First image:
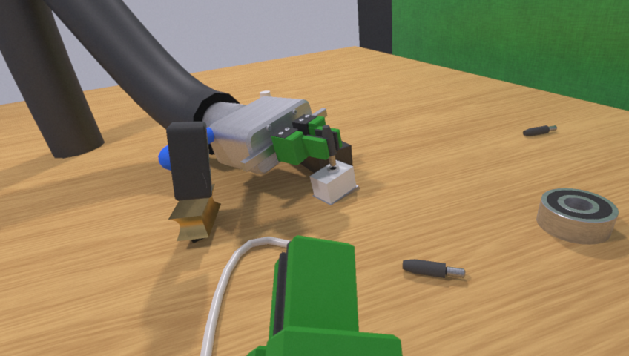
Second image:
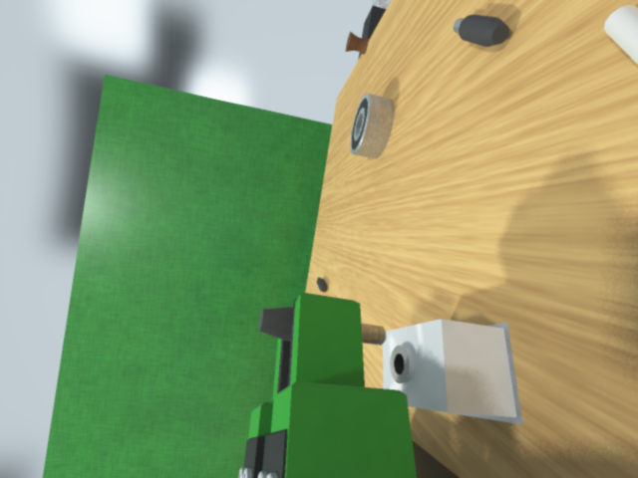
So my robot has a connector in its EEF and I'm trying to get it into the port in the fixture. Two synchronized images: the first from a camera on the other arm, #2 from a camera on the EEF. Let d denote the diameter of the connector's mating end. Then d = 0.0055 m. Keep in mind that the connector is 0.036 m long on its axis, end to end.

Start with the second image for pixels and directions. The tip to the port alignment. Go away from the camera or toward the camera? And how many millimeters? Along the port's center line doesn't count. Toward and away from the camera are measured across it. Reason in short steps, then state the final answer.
The second image: tip at (383, 335), port at (399, 363)
The first image: tip at (333, 165), port at (333, 168)
Let g be the gap along the axis, d the offset away from the second image's camera, and s the offset downward in the second image
s ≈ -7.4 mm
In the second image it looks 4.6 mm out along the axis: 0.86 g + 0.51 d + 0.02 s = 4.6
In the first image it looks 0.6 mm across the axis (right is positive): 0.85 d - 0.52 s = 0.6
Solving: g = 7.8 mm, d = -3.8 mm
Answer: Away, 3.8 mm
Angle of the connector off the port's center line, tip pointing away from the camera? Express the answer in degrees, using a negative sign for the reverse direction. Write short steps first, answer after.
Tip at (383, 335)
30 mm back along its center line: (283, 322)
If it were straight, that would be at (283, 322)
The difference has a component of 0.0 px toward the camera
At about 0.76 px/mm, that's 0.0 / 0.76 = 0.0 mm
Its back end leans asin(0.0 / 30) = 0° that way
Answer: 0
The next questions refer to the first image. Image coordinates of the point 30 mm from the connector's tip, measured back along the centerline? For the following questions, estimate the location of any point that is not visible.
(327, 133)
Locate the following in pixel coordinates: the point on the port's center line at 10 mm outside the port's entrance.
(331, 158)
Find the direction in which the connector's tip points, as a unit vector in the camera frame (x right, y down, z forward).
[0.19, 0.83, 0.52]
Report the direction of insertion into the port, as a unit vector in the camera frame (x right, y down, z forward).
[0.19, 0.83, 0.52]
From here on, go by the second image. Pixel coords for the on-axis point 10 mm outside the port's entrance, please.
(369, 360)
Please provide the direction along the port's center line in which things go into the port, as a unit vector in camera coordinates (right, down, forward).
[0.95, 0.19, 0.26]
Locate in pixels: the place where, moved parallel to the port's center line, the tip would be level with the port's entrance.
(406, 338)
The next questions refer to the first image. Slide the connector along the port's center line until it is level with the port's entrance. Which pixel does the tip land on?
(334, 173)
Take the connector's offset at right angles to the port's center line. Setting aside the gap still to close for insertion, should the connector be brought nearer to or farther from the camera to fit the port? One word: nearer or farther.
farther
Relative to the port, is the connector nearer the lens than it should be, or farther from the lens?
Nearer
